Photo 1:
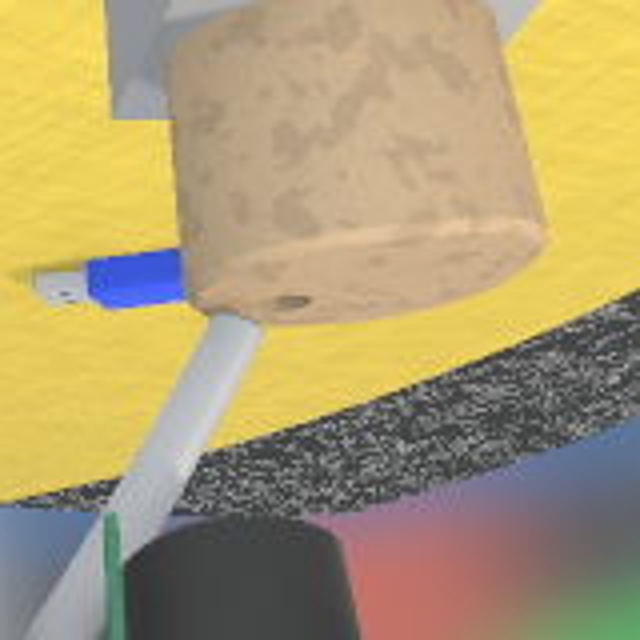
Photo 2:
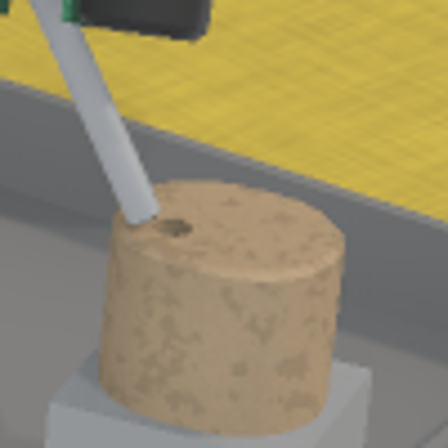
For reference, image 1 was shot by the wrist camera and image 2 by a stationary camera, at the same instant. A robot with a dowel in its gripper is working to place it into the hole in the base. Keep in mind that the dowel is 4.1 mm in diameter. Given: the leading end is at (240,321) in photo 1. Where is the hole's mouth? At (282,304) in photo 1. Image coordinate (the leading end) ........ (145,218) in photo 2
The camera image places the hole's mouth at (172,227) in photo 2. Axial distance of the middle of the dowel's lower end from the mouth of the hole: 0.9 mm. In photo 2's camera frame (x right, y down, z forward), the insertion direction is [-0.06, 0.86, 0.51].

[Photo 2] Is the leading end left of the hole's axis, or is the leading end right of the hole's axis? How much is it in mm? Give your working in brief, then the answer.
Leading end at (145,218), hole at (172,227)
Gap along the axis ≈ 0.9 mm
Pushed straight in, it lands at (145,225)
Its miss has a component of 27.4 px left
Scale that way ≈ 8.87 px/mm
Offset = 27.4 / 8.87 = 3.1 mm
=> left, 3.1 mm
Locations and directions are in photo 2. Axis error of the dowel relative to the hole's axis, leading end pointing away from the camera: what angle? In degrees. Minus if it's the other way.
-7
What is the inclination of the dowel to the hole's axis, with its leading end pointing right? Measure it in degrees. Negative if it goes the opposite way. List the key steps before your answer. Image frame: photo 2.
Leading end at (145,218)
20 mm back along its center line: (76,61)
If it were straight, that would be at (161,57)
The difference has a component of 84.7 px left
At about 8.98 px/mm, that's 84.7 / 8.98 = 9.4 mm
Its rear end leans asin(9.4 / 20) = 28° that way, so its leading end points right
=> 28
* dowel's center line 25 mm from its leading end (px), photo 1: (81,603)
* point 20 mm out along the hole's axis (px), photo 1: (311,550)
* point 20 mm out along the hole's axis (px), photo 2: (188,66)
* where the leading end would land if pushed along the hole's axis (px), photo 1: (239,310)
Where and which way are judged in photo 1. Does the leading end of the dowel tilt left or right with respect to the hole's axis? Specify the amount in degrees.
right, 28°
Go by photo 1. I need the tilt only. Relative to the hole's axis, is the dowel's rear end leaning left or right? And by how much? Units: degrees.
left, 28°
